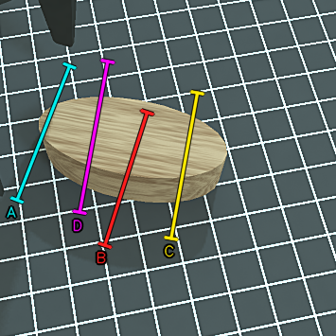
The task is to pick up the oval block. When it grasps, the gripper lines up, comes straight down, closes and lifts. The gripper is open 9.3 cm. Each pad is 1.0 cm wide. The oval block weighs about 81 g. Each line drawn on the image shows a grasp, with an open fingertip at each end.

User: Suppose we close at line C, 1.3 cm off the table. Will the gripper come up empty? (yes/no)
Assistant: no
